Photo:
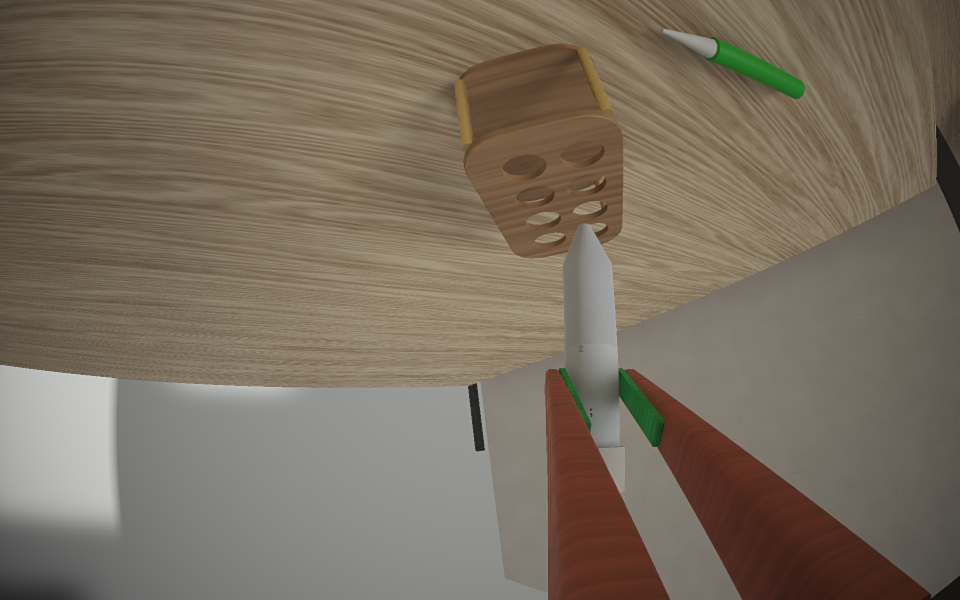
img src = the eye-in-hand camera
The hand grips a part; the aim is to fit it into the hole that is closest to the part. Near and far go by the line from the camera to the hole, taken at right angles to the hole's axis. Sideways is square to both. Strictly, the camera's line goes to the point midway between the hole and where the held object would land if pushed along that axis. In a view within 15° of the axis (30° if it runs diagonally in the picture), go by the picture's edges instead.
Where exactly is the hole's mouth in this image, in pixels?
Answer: x=582, y=154
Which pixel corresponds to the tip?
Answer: x=584, y=226
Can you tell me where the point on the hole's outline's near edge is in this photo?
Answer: x=579, y=141
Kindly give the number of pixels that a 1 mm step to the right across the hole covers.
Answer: 2.4
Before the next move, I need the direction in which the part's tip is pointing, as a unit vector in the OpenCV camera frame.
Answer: [0.03, -0.95, 0.31]
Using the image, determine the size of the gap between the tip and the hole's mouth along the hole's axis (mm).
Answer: 33.3 mm
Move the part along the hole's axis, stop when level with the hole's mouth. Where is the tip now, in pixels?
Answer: x=565, y=156
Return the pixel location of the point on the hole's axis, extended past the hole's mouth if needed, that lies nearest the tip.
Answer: x=602, y=224
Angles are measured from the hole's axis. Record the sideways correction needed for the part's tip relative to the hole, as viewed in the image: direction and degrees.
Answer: Left, 8°
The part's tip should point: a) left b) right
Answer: a
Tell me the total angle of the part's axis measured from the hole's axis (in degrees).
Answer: 8 degrees
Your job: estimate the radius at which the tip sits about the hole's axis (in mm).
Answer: 7.2 mm
